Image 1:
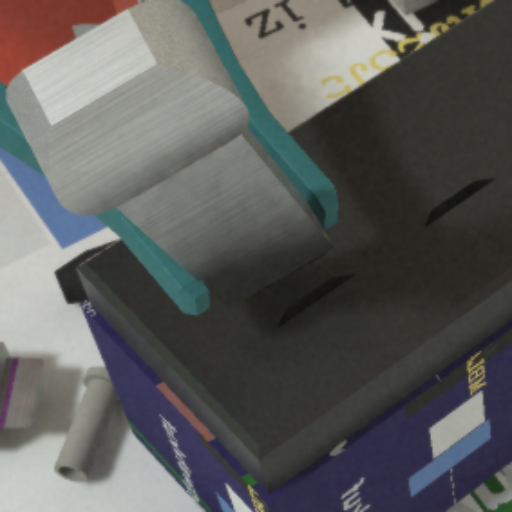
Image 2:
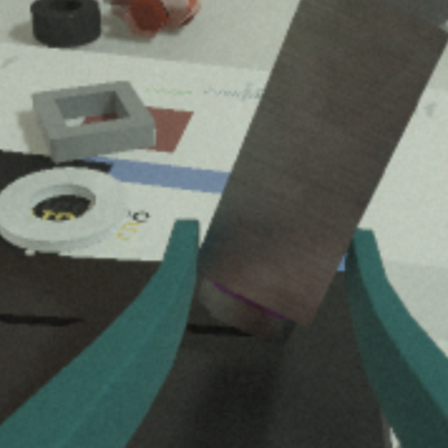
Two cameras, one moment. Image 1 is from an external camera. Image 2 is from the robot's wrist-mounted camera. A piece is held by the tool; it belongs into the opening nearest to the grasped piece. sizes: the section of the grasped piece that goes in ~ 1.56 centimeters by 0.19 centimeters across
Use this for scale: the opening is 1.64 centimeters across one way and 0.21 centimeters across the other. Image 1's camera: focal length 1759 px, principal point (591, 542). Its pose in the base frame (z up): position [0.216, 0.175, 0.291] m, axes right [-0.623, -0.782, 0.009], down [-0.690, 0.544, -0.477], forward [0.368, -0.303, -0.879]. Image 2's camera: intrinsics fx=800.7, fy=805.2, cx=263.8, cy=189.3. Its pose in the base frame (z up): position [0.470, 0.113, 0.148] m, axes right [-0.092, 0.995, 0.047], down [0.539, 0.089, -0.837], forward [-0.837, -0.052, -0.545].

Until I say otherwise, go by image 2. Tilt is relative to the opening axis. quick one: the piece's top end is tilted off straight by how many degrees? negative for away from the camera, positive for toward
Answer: -8°
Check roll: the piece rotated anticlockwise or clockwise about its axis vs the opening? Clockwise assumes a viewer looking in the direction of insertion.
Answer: clockwise
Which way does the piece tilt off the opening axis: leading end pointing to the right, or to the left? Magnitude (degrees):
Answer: left, 19°
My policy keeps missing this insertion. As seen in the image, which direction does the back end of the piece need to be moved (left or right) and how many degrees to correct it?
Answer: Left, 19 degrees
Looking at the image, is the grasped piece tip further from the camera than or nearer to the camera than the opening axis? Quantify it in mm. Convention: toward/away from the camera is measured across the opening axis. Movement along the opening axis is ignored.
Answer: nearer, 3.8 mm
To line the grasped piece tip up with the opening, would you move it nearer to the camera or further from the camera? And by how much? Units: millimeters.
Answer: further, 3.8 mm
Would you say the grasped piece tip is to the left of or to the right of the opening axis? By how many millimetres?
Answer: right, 2.1 mm
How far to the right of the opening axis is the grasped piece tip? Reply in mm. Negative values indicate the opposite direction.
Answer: 2.1
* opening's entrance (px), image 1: (313, 296)
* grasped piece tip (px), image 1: (284, 272)
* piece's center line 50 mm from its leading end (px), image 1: (172, 154)
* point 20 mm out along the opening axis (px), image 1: (296, 217)
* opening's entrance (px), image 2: (224, 330)
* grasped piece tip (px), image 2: (238, 325)
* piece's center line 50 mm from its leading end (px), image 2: (375, 19)
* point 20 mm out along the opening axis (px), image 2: (227, 228)
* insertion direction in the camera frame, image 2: [-0.05, 0.84, 0.54]
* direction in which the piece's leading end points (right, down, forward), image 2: [-0.36, 0.85, 0.38]
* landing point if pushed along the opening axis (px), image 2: (237, 348)
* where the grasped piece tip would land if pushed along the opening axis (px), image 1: (288, 290)
